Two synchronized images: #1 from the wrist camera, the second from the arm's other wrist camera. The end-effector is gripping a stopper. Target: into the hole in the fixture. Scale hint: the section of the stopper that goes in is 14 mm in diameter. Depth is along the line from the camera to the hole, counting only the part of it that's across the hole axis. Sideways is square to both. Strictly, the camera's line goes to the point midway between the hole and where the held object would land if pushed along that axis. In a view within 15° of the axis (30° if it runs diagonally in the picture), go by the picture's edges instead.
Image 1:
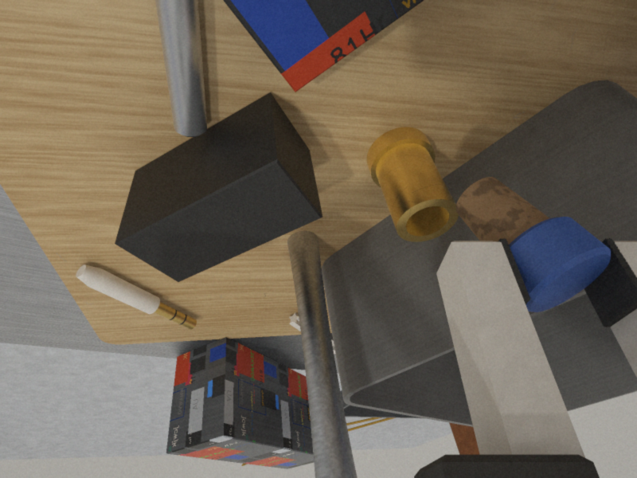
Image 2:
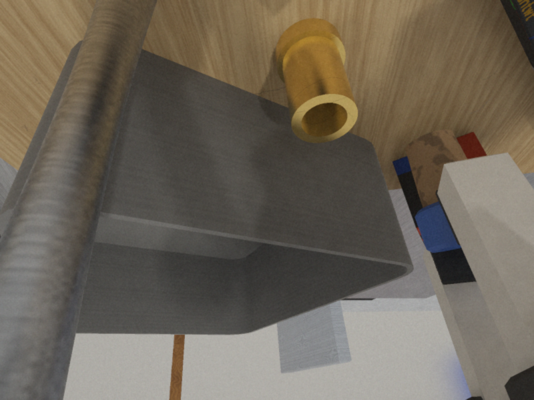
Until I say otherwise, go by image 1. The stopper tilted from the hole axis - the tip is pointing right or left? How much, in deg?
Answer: left, 13.2°
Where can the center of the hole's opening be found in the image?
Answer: (427, 221)
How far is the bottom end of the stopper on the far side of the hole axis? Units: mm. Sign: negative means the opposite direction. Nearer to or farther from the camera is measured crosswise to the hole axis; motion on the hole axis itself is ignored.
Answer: -21.6
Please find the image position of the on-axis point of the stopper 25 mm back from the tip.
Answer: (553, 269)
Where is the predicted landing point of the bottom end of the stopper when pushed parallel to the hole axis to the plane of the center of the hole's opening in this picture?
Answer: (454, 158)
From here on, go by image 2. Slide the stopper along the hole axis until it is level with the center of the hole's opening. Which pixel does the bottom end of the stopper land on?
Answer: (410, 102)
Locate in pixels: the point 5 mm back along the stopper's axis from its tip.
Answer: (434, 157)
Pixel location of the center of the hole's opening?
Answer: (324, 120)
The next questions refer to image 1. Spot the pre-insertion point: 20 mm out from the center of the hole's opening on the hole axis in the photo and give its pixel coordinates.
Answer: (448, 270)
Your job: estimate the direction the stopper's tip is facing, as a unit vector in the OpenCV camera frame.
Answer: [-0.36, -0.68, 0.64]
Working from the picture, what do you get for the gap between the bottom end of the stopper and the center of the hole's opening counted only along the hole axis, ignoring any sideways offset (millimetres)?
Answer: 15.8 mm
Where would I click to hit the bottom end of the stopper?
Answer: (477, 197)
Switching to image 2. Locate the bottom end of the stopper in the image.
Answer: (428, 141)
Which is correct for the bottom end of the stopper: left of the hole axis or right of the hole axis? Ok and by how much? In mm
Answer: right, 25.4 mm
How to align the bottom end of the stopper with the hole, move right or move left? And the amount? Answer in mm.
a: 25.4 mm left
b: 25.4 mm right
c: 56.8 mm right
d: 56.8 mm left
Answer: a
